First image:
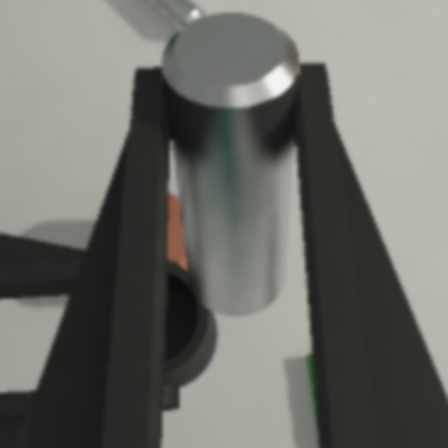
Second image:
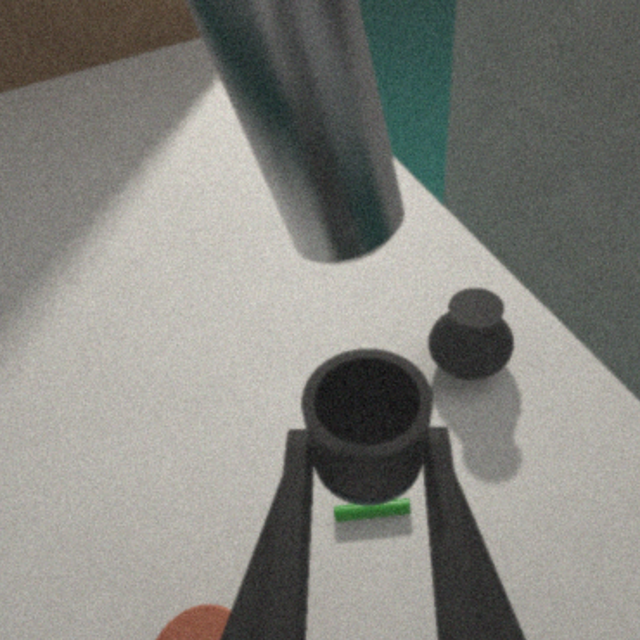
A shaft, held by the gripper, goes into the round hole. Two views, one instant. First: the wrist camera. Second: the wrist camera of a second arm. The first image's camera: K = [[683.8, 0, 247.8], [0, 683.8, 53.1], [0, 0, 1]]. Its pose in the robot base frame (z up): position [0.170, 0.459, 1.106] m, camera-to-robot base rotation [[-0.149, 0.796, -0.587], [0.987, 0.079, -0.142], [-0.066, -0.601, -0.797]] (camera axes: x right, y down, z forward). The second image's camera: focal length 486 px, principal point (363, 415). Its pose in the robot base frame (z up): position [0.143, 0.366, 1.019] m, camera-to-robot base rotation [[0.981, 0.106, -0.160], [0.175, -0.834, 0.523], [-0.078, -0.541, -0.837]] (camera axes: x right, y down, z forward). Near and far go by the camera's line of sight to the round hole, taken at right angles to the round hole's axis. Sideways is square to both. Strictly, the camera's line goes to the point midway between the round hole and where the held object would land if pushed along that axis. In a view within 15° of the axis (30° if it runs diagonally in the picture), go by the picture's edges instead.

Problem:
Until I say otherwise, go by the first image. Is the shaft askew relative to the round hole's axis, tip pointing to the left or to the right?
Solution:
left
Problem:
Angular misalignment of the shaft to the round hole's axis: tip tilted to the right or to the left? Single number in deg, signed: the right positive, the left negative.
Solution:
-10
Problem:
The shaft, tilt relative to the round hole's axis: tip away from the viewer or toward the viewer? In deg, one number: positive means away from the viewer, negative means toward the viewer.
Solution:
-11
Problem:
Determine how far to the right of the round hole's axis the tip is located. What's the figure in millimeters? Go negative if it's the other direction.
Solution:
20.2
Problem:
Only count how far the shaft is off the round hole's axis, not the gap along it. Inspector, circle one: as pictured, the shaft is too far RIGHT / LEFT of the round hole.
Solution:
Right
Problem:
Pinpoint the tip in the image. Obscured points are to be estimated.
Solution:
(237, 274)
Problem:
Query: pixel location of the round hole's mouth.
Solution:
(154, 316)
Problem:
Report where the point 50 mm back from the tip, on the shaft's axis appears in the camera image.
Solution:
(232, 112)
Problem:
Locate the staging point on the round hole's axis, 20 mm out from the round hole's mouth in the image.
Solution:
(137, 294)
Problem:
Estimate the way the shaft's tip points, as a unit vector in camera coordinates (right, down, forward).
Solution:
[0.01, 0.74, 0.67]
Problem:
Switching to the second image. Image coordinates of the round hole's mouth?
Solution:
(367, 398)
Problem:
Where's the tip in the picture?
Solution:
(350, 235)
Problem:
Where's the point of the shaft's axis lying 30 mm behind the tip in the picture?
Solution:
(287, 43)
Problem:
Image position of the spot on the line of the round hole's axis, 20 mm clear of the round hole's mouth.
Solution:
(365, 327)
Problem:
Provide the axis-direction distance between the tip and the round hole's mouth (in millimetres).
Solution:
21.6 mm
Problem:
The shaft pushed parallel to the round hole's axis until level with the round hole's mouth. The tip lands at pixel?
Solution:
(354, 319)
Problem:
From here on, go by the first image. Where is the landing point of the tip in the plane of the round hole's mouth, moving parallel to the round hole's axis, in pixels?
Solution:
(244, 300)
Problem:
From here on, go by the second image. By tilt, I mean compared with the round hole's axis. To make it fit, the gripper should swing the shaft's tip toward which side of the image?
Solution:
Left
